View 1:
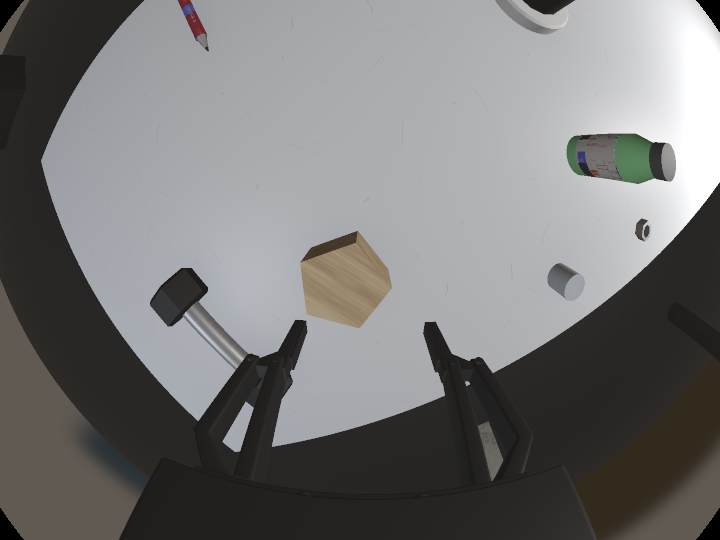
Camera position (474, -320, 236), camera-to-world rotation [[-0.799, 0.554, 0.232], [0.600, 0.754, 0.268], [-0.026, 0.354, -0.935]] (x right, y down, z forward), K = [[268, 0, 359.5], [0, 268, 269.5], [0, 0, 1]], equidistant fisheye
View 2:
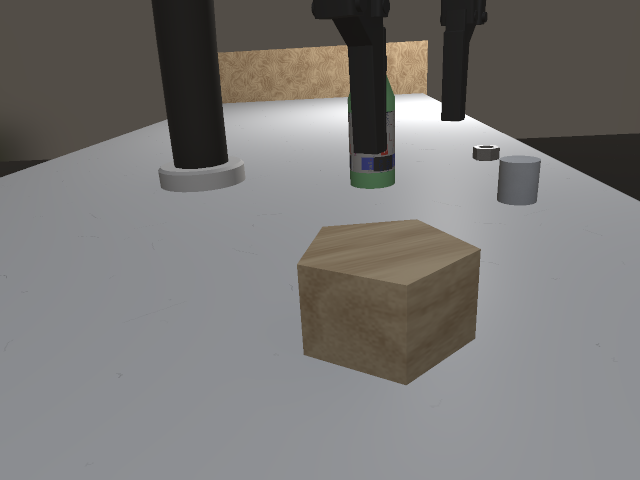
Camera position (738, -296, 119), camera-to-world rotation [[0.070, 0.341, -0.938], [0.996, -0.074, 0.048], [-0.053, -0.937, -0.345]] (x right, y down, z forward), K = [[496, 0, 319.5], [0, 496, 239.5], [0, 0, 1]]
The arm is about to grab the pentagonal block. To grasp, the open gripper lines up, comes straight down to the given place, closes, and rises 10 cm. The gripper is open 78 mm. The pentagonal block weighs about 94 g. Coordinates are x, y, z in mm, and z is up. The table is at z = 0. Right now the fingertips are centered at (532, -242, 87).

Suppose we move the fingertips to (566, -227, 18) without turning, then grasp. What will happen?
It slips out as the fingers close.

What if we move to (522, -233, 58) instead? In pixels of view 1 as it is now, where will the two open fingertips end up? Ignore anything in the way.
(331, 307) and (433, 308)

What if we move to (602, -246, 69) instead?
(249, 349) and (340, 356)

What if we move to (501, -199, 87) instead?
(382, 346) and (487, 343)

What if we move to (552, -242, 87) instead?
(286, 339) and (399, 342)
